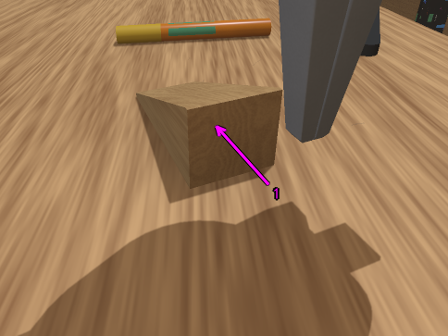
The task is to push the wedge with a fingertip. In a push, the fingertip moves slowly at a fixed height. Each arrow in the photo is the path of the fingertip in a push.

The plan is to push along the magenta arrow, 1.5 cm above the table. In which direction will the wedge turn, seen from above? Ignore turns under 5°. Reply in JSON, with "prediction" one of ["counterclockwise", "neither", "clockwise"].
{"prediction": "neither"}
